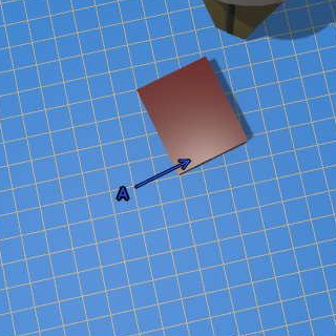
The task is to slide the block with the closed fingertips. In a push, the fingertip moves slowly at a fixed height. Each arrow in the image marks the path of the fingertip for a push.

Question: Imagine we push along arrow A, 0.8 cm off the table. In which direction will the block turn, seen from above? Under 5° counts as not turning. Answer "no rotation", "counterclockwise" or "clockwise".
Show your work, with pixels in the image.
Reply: The push goes from [136, 186] to [188, 160].
In the image, it goes mostly right.
The center of mass is at [192, 117].
The push's line passes below the center of mass.
Pushing right, below the center of mass, turns it counterclockwise.
Answer: counterclockwise
